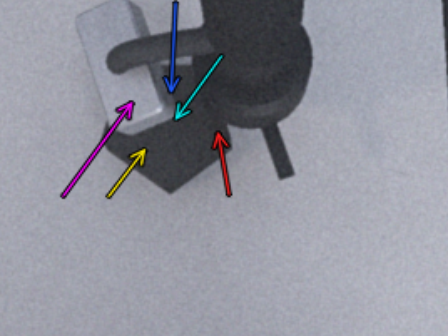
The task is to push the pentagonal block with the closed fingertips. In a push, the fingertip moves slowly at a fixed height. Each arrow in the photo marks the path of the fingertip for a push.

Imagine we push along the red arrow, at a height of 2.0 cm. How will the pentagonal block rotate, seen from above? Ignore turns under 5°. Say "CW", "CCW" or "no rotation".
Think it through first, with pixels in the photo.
The push goes from [229, 194] to [218, 133].
In the photo, it goes mostly up.
The center of mass is at [168, 124].
The push's line passes right of the center of mass.
Pushing up, right of the center of mass, turns it counterclockwise.
Answer: CCW
